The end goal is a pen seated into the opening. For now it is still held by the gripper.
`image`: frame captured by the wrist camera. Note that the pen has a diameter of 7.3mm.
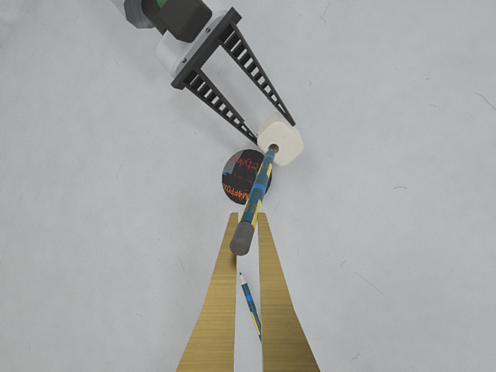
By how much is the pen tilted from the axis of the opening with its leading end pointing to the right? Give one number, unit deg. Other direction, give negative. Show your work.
Leading end at (271, 150)
50 mm back along its center line: (265, 168)
If it were straight, that would be at (272, 174)
The difference has a component of 6.4 px to the left
At about 1.5 px/mm, that's 6.4 / 1.5 = 4.3 mm
Its tail end leans asin(4.3 / 50) = 5° that way, so its leading end points to the right
Answer: 5

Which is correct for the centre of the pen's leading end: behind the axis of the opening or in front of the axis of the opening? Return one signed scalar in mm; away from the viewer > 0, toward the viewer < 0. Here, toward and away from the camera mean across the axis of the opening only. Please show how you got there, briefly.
Leading end at (271, 150), opening at (273, 149)
Gap along the axis ≈ 9.1 mm
Pushed straight in, it lands at (271, 146)
Its miss has a component of 2.5 px toward the viewer
Scale that way ≈ 1.12 px/mm
Offset = 2.5 / 1.12 = 2.2 mm
Answer: -2.2

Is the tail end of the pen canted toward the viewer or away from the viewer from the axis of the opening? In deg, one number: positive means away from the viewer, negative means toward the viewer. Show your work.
If it were straight, the pen would be seen about 19° from end-on
It's seen about 15° from end-on
Its tail end leans 19 - 15 = 4° toward the viewer, so its leading end points away from the viewer
Answer: -4

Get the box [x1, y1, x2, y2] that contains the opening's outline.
[268, 143, 279, 154]

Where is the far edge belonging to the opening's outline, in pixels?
(273, 154)

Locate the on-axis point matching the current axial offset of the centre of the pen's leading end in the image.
(273, 152)

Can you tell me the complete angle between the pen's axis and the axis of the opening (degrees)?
7°
